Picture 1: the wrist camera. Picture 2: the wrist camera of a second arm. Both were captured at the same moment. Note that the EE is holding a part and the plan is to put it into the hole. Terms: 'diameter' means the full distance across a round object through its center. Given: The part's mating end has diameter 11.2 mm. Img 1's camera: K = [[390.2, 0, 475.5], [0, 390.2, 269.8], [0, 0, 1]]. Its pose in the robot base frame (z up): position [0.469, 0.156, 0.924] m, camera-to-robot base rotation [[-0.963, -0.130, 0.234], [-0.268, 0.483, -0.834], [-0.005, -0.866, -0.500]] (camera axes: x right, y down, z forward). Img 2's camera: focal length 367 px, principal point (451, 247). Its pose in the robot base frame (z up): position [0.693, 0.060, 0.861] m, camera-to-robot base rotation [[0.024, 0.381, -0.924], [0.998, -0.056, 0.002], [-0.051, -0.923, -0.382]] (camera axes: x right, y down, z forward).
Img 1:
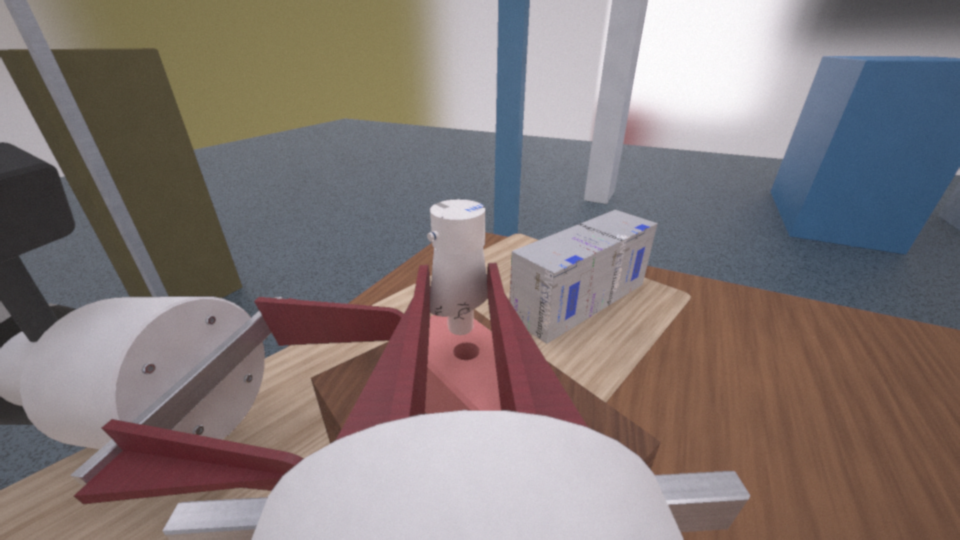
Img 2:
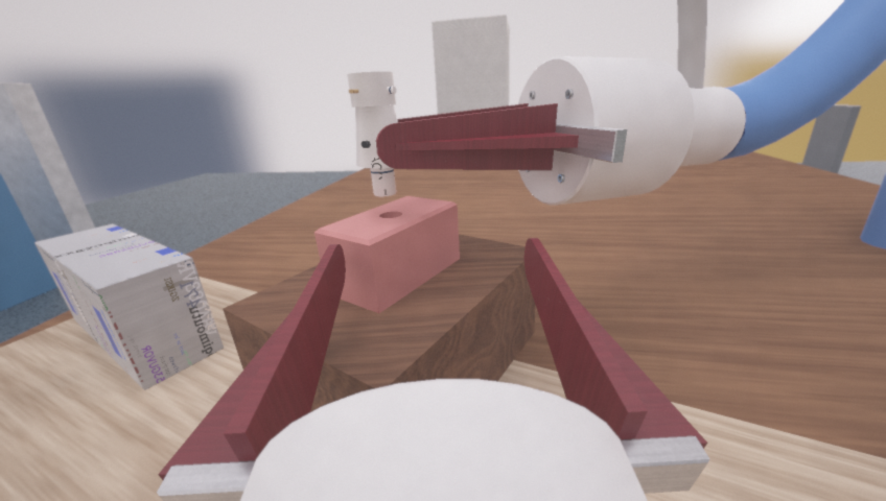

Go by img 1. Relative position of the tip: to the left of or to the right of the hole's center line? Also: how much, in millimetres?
2.2 mm left
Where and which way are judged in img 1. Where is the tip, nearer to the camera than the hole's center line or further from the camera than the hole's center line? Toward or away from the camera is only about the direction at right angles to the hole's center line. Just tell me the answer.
further
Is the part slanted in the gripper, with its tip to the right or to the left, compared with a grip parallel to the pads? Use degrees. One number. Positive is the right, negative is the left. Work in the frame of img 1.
0
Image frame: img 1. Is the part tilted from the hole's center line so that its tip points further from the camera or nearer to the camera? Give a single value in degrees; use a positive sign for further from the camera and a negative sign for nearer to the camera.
0
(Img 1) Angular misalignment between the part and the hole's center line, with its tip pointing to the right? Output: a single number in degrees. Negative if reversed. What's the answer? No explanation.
0
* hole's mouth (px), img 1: (466, 351)
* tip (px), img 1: (460, 327)
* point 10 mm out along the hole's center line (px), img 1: (466, 333)
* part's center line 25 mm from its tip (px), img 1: (459, 278)
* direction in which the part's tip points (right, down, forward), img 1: [0.00, 0.87, 0.50]
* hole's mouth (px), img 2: (390, 214)
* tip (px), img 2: (385, 193)
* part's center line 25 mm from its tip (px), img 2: (378, 142)
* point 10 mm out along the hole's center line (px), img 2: (388, 195)
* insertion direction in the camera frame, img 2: [0.05, 0.92, 0.38]
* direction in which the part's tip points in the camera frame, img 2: [0.05, 0.92, 0.38]
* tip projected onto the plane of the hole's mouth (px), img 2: (388, 216)
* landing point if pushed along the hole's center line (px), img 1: (461, 348)
